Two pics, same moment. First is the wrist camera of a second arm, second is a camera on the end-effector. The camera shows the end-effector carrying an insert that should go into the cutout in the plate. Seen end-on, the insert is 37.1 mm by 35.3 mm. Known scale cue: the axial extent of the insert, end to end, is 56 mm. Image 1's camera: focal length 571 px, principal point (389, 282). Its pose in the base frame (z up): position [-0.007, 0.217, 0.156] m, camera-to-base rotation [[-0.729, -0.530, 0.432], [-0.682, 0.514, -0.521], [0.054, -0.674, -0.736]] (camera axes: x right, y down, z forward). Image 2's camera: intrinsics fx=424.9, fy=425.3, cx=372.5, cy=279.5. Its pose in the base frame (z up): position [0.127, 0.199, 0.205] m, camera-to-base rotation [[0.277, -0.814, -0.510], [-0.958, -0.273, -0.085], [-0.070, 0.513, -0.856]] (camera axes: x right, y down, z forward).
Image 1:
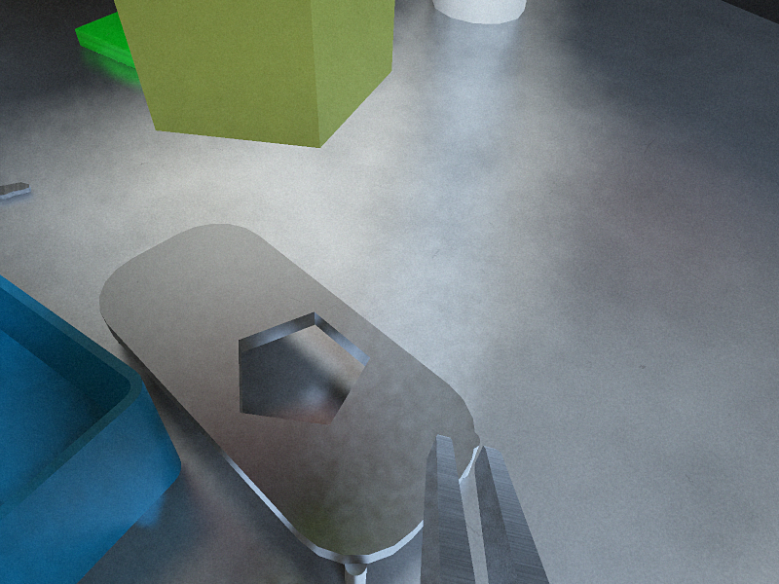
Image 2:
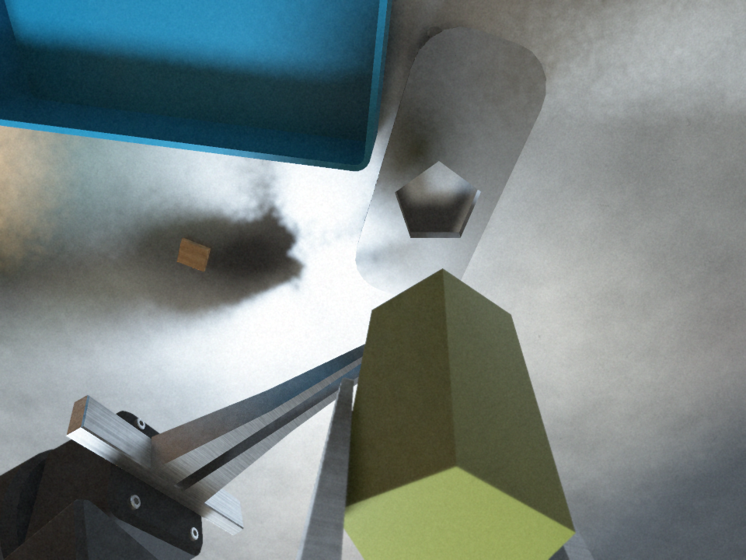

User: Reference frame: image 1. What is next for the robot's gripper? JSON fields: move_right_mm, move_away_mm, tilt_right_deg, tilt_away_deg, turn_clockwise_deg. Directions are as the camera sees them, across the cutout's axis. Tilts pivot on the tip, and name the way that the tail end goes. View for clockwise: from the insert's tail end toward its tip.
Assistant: {"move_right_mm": 0.0, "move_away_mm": 5.4, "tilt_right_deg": 1, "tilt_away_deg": 2, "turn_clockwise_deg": 0}
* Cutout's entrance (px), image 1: (298, 366)
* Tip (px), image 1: (267, 79)
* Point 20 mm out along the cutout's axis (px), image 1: (293, 320)
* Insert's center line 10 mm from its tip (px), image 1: (258, 13)
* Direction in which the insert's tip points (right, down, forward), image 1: [-0.04, 0.65, 0.76]
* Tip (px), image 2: (439, 330)
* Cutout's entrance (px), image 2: (436, 205)
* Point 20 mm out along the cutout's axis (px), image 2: (439, 223)
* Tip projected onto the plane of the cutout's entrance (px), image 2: (426, 212)
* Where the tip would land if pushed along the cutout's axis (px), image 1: (300, 383)
